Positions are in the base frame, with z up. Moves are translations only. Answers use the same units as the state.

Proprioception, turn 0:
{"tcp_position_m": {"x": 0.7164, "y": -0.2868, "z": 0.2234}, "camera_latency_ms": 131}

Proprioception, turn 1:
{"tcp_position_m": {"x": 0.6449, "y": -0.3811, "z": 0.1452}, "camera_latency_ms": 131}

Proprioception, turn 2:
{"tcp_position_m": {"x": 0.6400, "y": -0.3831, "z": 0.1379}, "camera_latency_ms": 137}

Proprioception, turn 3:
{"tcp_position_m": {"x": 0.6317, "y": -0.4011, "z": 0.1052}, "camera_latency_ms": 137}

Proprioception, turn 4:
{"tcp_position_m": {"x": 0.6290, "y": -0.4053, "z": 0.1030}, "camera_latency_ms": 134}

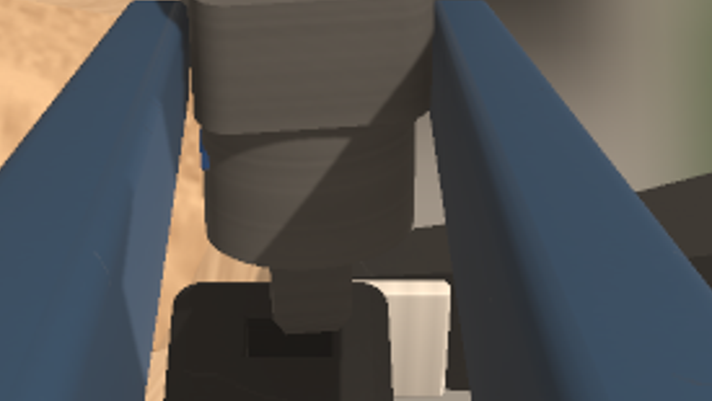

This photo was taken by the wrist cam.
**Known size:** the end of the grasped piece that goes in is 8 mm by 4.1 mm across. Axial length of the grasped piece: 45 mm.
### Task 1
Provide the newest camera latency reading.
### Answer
134 ms
